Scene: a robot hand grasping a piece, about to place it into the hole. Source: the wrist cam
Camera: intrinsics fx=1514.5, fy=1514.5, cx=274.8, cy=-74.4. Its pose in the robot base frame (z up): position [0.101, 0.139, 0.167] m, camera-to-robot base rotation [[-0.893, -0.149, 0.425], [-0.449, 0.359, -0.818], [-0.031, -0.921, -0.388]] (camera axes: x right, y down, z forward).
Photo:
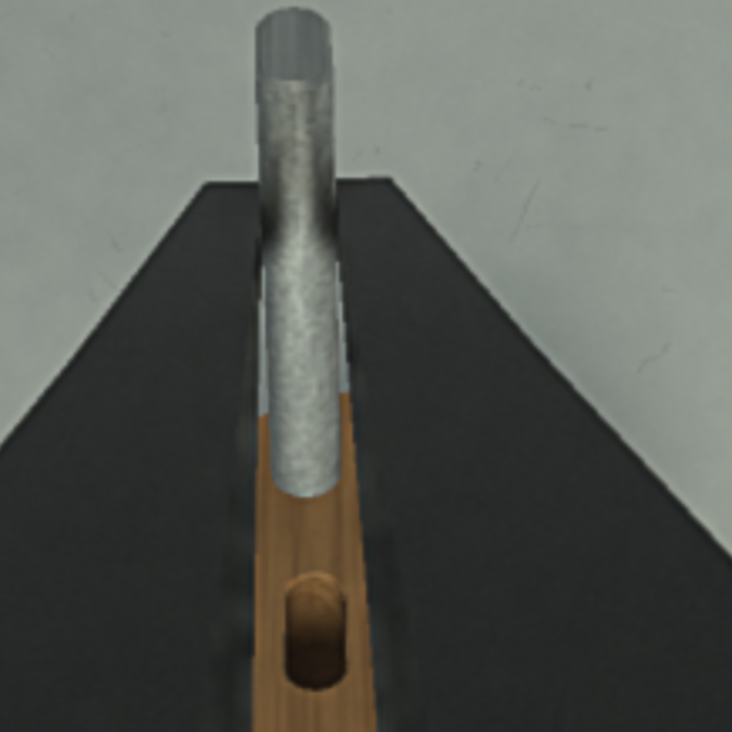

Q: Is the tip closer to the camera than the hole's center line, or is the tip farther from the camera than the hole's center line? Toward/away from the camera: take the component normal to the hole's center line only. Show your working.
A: Tip at x=305, y=444, hole at x=315, y=629
Gap along the axis ≈ 37.0 mm
Pushed straight in, it lands at x=312, y=697
Its miss has a component of 68.2 px closer to the camera
Scale that way ≈ 7.07 px/mm
Offset = 68.2 / 7.07 = 9.6 mm
Final answer: Closer

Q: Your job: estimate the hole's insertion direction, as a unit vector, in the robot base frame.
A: [0.00, 0.00, -1.00]

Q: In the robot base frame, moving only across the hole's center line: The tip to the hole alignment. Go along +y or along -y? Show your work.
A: Move right ≈ 0.5 mm, along [-0.89, -0.45, 0.00]
Move farther from the camera ≈ 9.6 mm, along [0.45, -0.89, 0.00]
y: 0.5 × -0.45 + 9.6 × -0.89 = -8.8 mm
Final answer: -y

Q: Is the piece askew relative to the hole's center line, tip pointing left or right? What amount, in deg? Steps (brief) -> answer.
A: Tip at x=305, y=444
30 mm back along its center line: x=298, y=203
If it were straight, that would be at x=298, y=203
The difference has a component of 0.0 px right
At about 10.18 px/mm, that's 0.0 / 10.18 = 0.0 mm
Its upper end leans asin(0.0 / 30) = 0° that way
Final answer: 0°

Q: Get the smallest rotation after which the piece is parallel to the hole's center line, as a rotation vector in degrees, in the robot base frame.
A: [0, 0, 0]

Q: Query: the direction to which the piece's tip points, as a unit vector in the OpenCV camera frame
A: [0.03, 0.92, 0.39]

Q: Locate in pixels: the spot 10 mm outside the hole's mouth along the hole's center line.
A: x=313, y=566

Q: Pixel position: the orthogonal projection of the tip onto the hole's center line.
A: x=308, y=383
